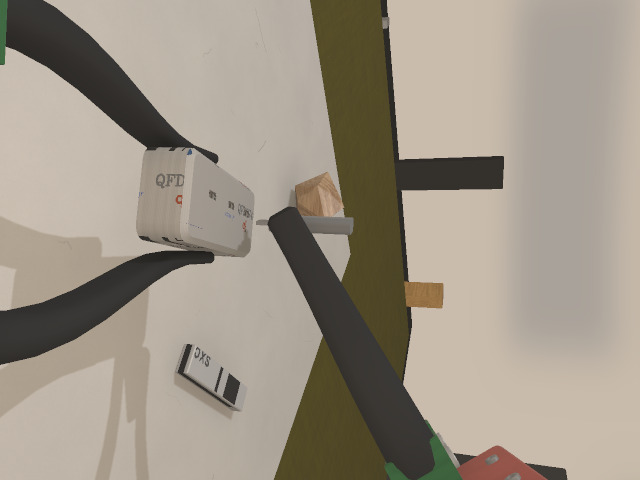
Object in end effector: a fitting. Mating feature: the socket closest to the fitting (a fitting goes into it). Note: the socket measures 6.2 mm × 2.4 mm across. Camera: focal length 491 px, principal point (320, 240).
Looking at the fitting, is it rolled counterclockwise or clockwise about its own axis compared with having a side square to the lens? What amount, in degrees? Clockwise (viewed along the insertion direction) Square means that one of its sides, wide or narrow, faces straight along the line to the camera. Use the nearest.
Can't tell exactly from this view: somewhere between 10.0 degrees clockwise and 25.0 degrees counterclockwise. A closer look or another angle would help.
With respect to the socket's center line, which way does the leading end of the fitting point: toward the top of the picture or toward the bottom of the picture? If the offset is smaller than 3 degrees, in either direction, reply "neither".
neither
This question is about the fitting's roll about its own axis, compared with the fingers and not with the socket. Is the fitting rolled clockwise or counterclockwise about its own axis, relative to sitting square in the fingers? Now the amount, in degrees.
Unclear from this view: somewhere between 20.0 degrees counterclockwise and 55.0 degrees counterclockwise. I'd look again from closer, or from another side.
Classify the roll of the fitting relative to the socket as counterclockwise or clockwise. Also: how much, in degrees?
Can't tell exactly from this view: somewhere between 14.0 degrees clockwise and 21.0 degrees counterclockwise. A closer look or another angle would help.
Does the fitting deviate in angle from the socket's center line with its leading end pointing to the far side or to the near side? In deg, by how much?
0.0 degrees
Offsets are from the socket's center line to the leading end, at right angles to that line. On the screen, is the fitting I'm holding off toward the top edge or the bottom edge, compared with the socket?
bottom
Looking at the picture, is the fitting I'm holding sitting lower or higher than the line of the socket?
lower
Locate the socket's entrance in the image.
(246, 213)
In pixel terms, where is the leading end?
(257, 222)
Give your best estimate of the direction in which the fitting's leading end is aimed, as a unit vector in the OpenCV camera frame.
[-0.98, -0.05, 0.17]
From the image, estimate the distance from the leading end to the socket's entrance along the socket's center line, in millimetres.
5.0 mm
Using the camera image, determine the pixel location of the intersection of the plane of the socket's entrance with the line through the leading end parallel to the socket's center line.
(246, 221)
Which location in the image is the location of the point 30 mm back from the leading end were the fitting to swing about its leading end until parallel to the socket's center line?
(330, 225)
